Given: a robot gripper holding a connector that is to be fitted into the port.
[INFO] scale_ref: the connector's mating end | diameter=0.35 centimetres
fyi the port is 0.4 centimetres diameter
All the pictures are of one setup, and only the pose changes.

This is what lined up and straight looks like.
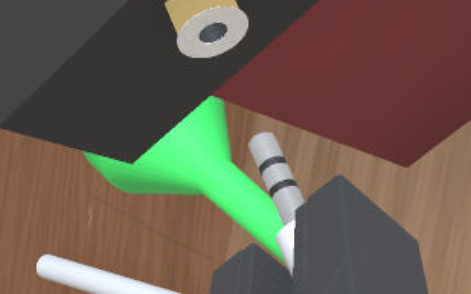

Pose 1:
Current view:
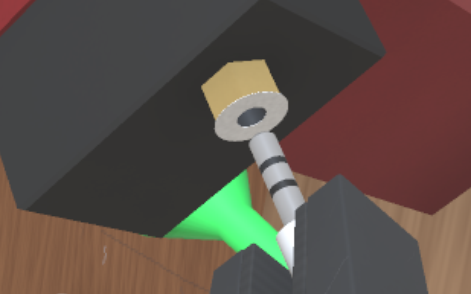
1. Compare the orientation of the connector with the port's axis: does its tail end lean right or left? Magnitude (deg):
0.1° left
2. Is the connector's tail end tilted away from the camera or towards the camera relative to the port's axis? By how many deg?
0.1° away
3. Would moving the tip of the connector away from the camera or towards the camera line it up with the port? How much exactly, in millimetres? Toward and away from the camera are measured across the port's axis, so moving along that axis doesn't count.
0.0 mm
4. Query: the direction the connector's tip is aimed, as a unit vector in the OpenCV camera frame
[-0.38, -0.82, 0.43]

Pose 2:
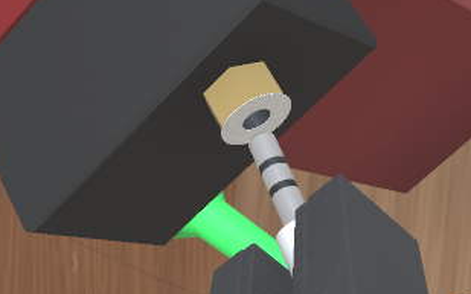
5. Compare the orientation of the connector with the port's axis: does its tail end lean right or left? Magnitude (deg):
5.7° left
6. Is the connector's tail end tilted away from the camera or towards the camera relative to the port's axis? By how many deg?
2.7° towards
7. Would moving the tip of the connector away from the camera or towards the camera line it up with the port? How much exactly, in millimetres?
0.7 mm away
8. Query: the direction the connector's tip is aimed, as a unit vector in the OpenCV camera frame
[-0.38, -0.82, 0.43]

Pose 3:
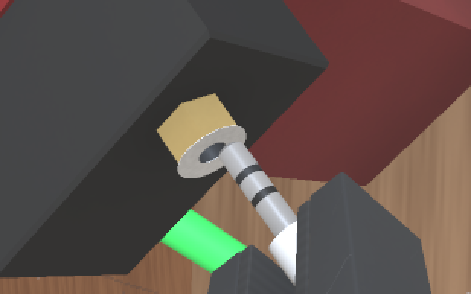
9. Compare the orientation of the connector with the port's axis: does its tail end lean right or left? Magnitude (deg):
1.4° right
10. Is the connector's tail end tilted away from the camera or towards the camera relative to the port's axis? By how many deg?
1.5° away
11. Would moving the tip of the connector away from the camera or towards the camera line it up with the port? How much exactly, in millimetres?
2.4 mm away
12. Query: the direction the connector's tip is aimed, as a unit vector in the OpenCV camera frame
[-0.56, -0.76, 0.32]

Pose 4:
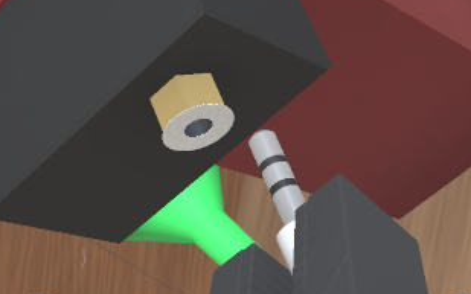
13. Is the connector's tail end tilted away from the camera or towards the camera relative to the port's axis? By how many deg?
1.3° away
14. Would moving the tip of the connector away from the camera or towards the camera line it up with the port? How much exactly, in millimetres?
5.1 mm away
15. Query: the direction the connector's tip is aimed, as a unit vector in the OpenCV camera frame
[-0.38, -0.83, 0.41]

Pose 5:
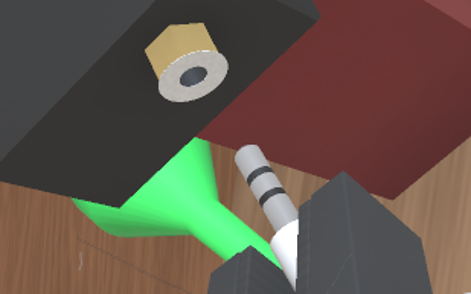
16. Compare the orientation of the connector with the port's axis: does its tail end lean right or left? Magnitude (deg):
3.1° right
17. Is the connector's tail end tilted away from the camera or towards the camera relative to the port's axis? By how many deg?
1.8° towards
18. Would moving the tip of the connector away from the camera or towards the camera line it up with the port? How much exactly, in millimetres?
2.5 mm away
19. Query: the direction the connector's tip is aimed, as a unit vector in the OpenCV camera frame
[-0.46, -0.75, 0.48]

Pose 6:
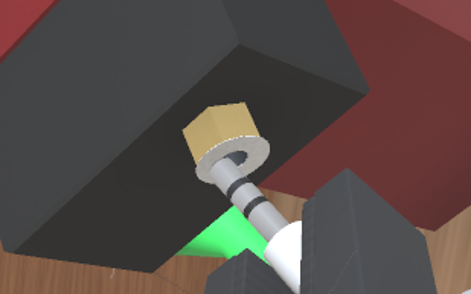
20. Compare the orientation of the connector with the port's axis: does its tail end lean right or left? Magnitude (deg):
16.4° right
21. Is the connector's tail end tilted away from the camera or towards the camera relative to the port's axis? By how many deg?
1.2° towards
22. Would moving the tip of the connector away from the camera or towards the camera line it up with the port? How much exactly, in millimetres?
1.0 mm away
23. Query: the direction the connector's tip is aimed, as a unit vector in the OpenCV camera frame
[-0.62, -0.67, 0.41]

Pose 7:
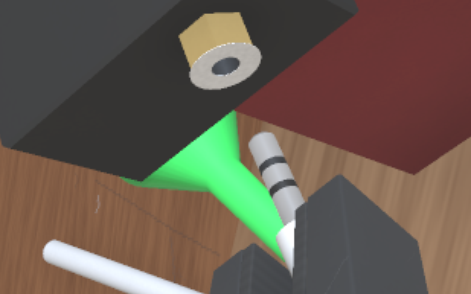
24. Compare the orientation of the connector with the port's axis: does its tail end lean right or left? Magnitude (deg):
2.3° right
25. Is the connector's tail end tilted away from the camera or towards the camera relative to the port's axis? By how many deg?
1.6° towards
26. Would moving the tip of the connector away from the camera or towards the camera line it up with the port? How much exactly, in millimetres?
3.6 mm away
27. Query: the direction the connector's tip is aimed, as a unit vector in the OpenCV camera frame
[-0.38, -0.82, 0.43]
